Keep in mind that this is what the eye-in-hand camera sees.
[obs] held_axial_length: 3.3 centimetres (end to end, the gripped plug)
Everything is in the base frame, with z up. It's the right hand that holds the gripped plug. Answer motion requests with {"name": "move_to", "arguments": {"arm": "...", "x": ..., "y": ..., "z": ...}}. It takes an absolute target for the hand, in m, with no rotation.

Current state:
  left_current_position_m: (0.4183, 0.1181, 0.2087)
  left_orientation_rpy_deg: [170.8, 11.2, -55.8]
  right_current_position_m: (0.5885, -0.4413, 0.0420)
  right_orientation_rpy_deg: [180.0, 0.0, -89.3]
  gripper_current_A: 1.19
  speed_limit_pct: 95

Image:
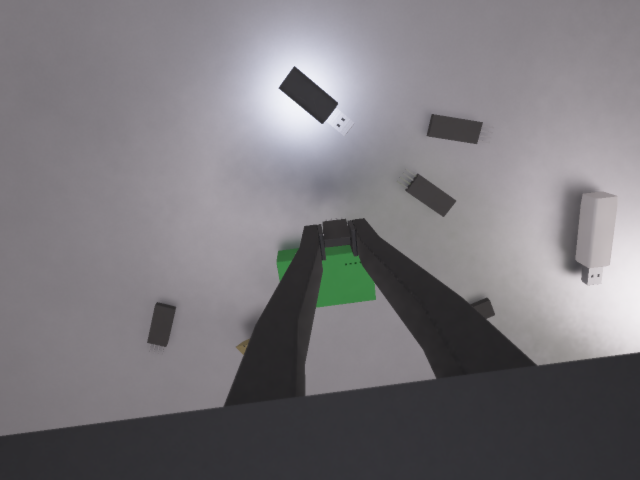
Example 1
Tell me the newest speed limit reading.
95%
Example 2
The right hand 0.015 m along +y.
{"name": "move_to", "arguments": {"arm": "right", "x": 0.5885, "y": -0.4263, "z": 0.0420}}
